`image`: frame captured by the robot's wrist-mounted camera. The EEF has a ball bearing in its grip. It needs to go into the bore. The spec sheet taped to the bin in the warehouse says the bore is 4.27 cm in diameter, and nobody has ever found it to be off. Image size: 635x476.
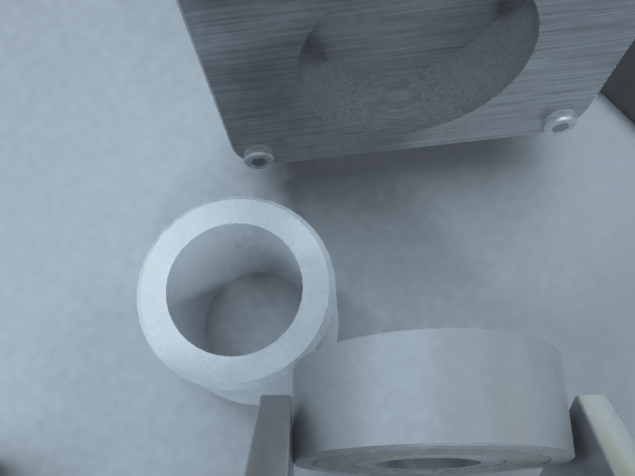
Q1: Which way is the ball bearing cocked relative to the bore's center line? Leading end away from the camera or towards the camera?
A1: Away
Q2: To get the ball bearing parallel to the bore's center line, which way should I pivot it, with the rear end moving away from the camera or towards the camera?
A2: Away
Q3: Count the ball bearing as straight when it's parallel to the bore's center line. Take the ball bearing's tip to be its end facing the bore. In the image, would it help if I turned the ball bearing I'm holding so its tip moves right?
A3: No
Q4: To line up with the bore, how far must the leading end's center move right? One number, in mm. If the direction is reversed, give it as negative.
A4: 5.1
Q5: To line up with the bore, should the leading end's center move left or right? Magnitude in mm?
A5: Right, 5.1 mm
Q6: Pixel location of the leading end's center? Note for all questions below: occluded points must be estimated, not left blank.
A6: (422, 371)
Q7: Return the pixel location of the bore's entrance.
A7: (414, 66)
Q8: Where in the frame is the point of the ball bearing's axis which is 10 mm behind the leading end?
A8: (425, 432)
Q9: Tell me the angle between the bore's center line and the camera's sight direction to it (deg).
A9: 54 degrees
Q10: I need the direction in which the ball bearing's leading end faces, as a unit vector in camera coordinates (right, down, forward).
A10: [0.00, -0.96, 0.29]
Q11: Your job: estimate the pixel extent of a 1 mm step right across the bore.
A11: 5.7
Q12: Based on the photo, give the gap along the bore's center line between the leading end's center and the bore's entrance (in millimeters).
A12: 55.7 mm
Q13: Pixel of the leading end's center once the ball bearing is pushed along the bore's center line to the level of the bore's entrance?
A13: (385, 70)
